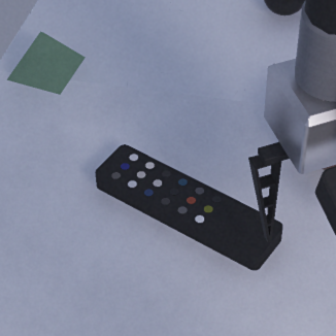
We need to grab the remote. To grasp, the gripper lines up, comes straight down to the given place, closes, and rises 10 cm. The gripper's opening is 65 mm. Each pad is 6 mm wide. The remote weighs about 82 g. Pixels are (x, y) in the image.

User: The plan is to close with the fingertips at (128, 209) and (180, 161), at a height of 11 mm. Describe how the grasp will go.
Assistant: It's held firmly, and lifts cleanly.
